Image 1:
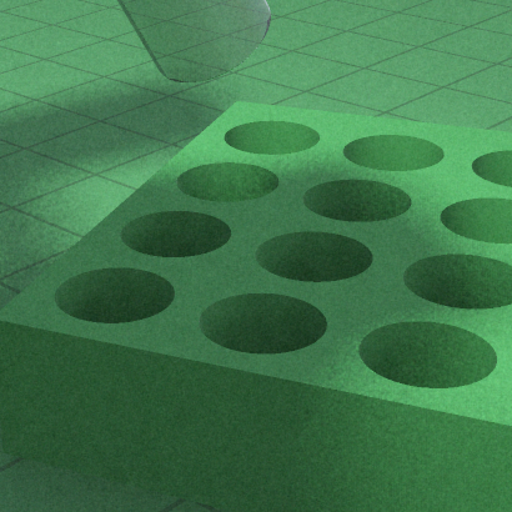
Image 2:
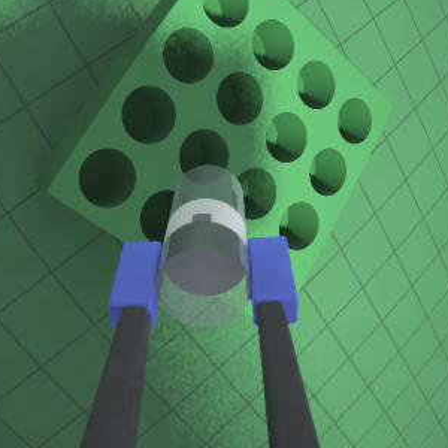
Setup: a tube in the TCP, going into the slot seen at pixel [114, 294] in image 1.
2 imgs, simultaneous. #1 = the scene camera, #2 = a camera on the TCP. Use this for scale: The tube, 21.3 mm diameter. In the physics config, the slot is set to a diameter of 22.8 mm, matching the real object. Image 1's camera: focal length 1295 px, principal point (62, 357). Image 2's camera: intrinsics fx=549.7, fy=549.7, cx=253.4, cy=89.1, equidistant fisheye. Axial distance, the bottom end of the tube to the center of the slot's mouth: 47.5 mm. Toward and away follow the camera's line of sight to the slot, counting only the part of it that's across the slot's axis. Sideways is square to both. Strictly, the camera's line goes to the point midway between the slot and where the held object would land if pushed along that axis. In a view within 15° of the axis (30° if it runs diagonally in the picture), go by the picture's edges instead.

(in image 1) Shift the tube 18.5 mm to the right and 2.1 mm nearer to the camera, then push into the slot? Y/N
No. That move goes the wrong way. Tilt the tube's rear end 24 degrees to the right and 22 degrees further from the camera, pivoting on its tip. Move the tube 18.5 mm to the left and 2.1 mm nearer to the camera. Then guide it straight in.
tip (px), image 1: (214, 40)
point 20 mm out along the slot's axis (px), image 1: (111, 196)
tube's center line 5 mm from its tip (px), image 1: (202, 19)
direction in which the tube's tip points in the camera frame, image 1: [0.47, 0.55, 0.69]
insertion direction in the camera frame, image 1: [0.05, 0.86, 0.50]
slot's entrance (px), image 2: (107, 178)
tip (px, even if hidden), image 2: (209, 195)
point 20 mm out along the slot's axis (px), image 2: (124, 184)
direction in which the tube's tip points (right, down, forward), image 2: [-0.05, -0.20, 0.98]
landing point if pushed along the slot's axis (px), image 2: (153, 180)
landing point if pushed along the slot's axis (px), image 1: (212, 287)
